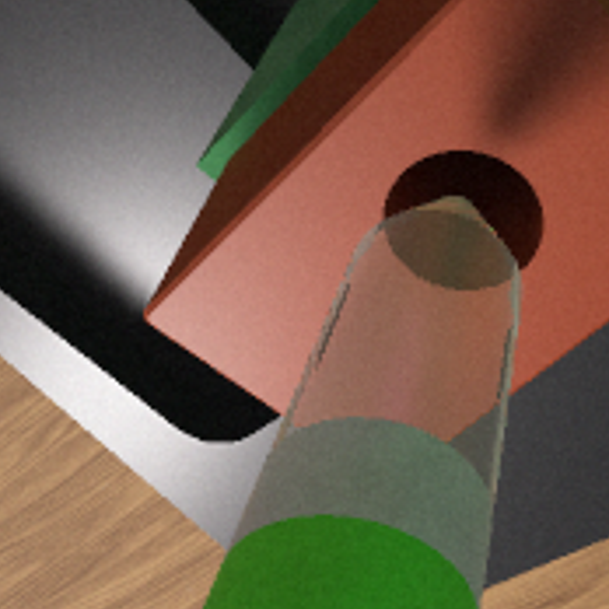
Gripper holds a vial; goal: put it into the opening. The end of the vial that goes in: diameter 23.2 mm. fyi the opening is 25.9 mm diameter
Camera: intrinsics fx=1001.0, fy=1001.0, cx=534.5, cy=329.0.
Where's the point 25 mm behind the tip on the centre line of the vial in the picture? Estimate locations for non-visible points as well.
(430, 304)
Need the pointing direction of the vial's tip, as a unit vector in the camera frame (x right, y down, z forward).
[0.06, -0.57, 0.82]
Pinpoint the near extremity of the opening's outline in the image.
(472, 151)
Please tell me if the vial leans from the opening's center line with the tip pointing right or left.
Right
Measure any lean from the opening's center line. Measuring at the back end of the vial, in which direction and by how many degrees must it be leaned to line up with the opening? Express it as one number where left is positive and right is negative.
-4°
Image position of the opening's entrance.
(463, 223)
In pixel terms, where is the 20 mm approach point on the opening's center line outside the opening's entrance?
(455, 292)
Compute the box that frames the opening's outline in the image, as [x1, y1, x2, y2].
[383, 150, 543, 290]
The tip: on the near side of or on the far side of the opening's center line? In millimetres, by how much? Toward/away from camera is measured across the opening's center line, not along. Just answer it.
6.9 mm to the near side
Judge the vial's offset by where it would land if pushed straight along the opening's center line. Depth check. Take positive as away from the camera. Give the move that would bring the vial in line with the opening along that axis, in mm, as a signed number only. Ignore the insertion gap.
+6.9
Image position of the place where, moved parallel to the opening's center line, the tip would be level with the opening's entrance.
(459, 184)
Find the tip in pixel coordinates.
(455, 212)
